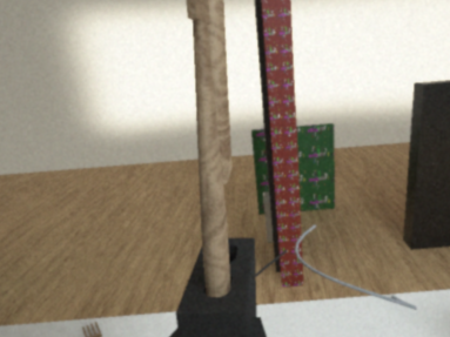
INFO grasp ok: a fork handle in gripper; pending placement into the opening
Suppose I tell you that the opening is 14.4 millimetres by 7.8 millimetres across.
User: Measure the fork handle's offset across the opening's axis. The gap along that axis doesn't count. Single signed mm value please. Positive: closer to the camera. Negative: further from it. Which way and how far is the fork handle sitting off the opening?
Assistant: -2.8
